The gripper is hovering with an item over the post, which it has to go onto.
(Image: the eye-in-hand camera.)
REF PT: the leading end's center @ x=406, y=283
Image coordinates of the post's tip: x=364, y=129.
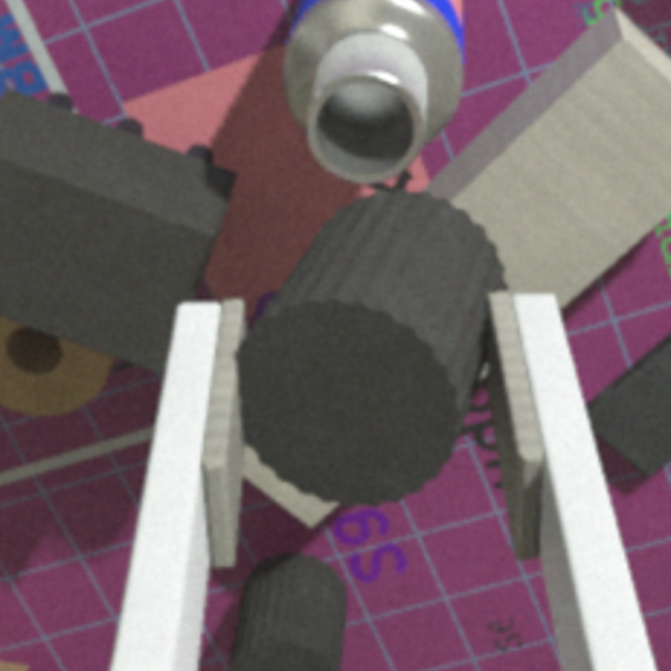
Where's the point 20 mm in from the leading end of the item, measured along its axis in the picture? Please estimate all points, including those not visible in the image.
x=357, y=378
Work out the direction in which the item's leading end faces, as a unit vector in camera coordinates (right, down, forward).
[0.26, -0.42, 0.87]
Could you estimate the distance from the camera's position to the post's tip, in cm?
18.6 cm
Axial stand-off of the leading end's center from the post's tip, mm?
40.6 mm
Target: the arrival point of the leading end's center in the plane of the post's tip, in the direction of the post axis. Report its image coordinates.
x=415, y=130
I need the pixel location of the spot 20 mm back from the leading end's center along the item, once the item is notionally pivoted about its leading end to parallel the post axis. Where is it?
x=400, y=389
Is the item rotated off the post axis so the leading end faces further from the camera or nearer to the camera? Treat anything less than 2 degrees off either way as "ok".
ok
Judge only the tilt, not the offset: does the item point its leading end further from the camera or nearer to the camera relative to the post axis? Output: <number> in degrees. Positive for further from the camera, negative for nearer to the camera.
1
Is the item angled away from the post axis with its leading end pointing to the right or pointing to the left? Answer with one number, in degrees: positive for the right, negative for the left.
11
